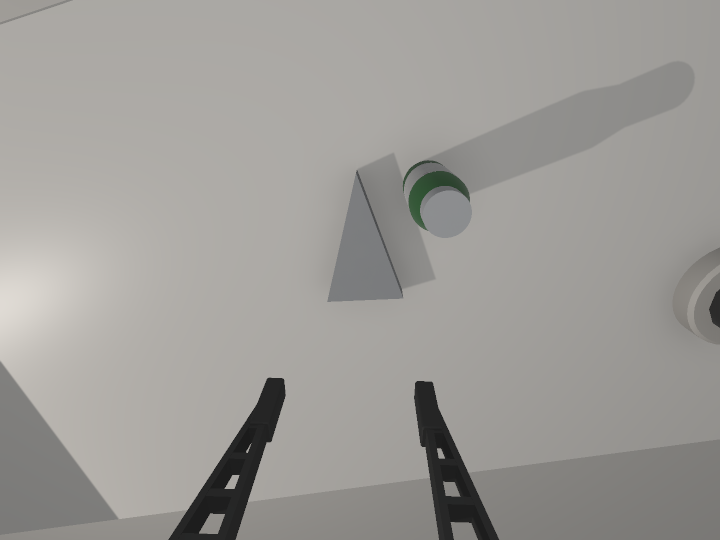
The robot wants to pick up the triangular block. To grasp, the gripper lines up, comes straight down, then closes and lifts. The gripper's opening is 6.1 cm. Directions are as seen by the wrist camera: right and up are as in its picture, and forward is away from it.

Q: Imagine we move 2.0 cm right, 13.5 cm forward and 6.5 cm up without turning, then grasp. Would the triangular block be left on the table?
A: Yes

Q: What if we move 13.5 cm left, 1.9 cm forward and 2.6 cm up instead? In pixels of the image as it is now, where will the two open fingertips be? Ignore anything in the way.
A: (35, 326) and (149, 328)

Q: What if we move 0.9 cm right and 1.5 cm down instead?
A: (304, 419) and (433, 422)

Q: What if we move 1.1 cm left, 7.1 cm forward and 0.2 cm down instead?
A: (289, 356) and (381, 358)

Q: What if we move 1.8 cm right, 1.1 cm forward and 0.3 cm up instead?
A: (326, 374) and (448, 376)

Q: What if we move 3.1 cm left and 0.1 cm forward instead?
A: (220, 386) and (348, 389)

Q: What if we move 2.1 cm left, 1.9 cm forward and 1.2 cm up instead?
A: (252, 352) and (369, 355)

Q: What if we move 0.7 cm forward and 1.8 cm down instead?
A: (288, 417) and (412, 421)

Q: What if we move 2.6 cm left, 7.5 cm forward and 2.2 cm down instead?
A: (268, 384) and (358, 386)
